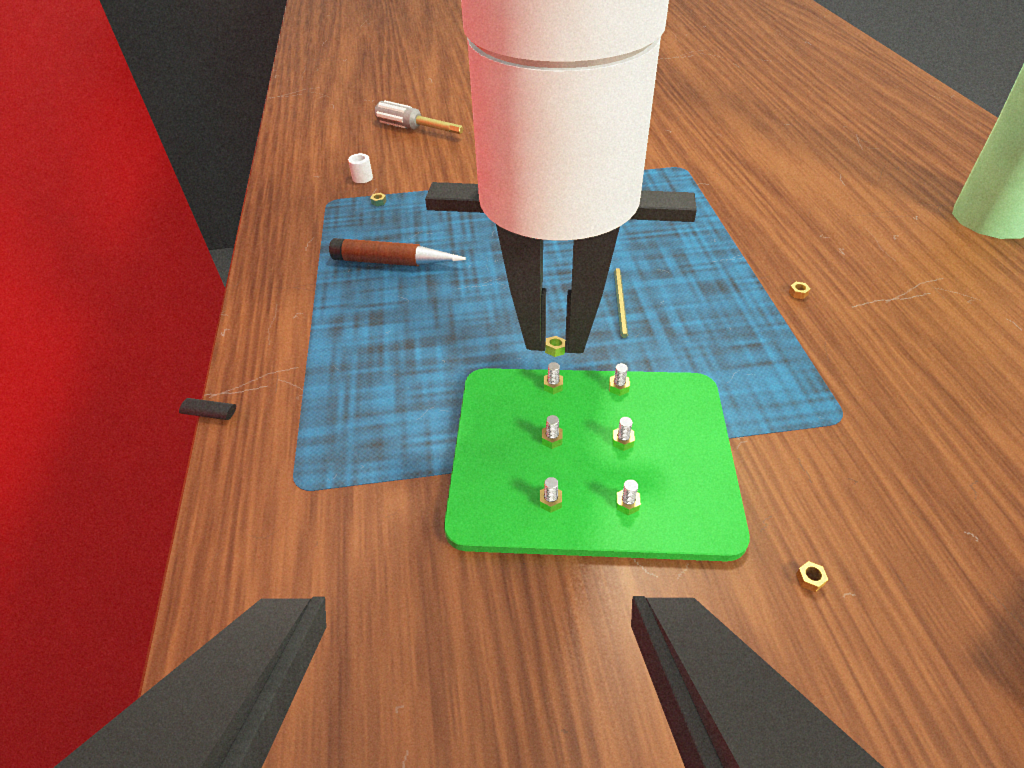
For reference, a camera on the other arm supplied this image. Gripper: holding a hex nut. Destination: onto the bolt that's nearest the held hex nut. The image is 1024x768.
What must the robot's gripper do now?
Tilt the hex nut's top 4.8 deg left and 7.5 deg closer to the camera, pivoting on its bottom. Move the hex nut 3.4 mm closer to the camera. Then guide it straight on.
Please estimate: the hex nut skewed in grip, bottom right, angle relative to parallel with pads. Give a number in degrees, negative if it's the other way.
-4.3
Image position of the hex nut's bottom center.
(554, 350)
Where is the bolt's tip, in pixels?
(553, 366)
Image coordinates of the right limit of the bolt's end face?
(559, 366)
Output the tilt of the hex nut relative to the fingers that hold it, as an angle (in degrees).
8.9
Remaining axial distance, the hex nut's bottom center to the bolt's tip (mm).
7.3 mm
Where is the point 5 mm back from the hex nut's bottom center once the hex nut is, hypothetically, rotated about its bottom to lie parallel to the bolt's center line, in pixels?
(554, 343)
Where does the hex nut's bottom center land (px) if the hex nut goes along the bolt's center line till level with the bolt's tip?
(554, 361)
